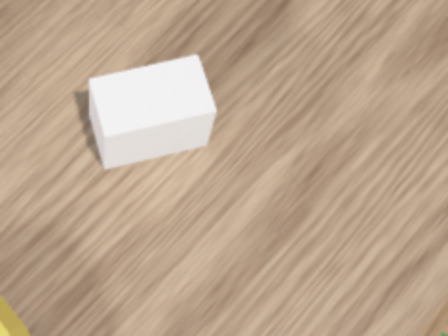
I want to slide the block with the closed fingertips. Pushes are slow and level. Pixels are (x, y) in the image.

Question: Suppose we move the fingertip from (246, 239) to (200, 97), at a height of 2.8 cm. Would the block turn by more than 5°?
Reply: Yes.
